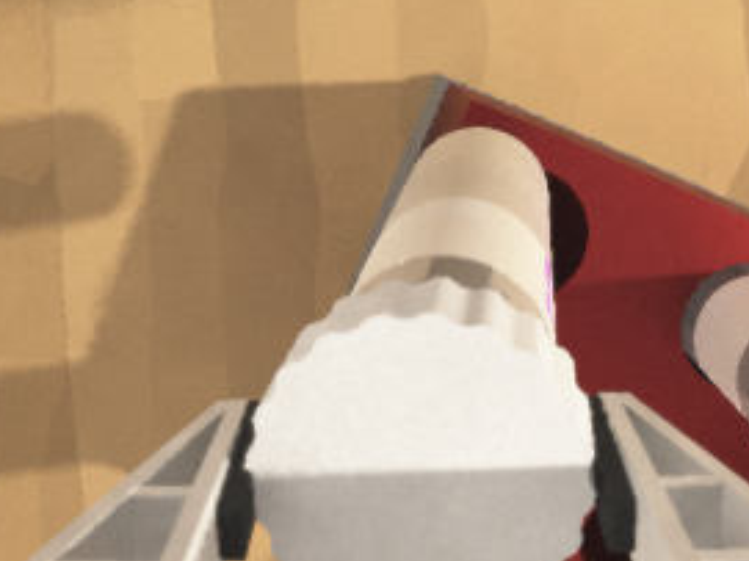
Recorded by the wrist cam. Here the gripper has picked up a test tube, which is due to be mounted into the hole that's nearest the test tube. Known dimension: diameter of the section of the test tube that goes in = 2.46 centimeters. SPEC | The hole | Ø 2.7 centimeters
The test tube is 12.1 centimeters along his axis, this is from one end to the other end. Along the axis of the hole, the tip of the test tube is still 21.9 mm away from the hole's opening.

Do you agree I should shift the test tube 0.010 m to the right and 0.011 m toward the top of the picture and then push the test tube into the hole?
No. That move goes the wrong way. Swing the test tube's back end 8° to the right and 3° toward the top of the picture, pivoting on its tip. Shift the test tube 0.010 m to the right and 0.011 m toward the bottom of the picture. Then guide it straight in.
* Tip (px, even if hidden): x=477, y=195
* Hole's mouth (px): x=520, y=234
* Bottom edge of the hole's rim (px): x=520, y=302
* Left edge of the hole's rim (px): x=451, y=236
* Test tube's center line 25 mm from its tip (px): x=471, y=228
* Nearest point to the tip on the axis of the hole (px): x=535, y=256
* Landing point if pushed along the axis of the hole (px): x=467, y=179
